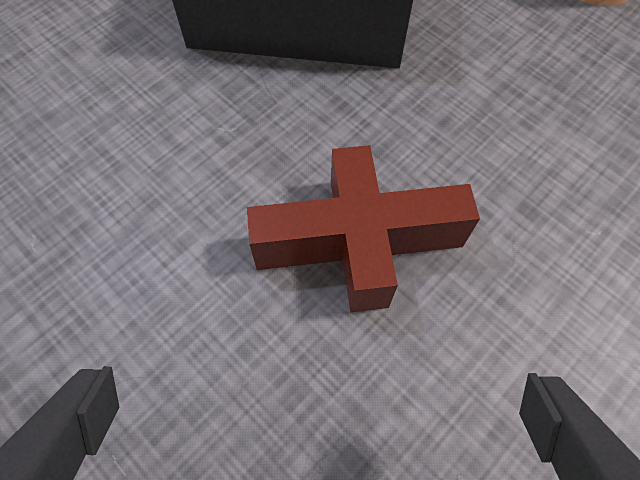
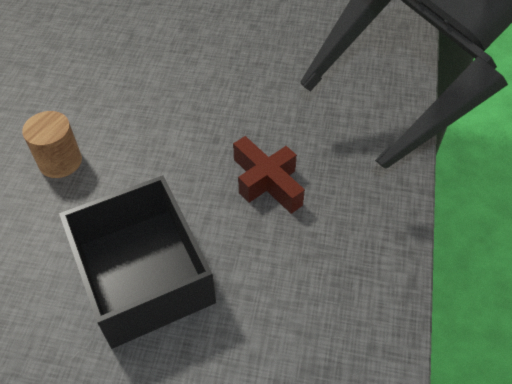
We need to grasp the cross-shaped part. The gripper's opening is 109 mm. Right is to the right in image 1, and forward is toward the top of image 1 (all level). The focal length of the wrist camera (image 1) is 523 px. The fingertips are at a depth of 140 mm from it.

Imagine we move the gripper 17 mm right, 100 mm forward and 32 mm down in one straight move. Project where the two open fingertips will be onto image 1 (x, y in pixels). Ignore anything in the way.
[226, 146] and [495, 150]

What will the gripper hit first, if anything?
Nothing
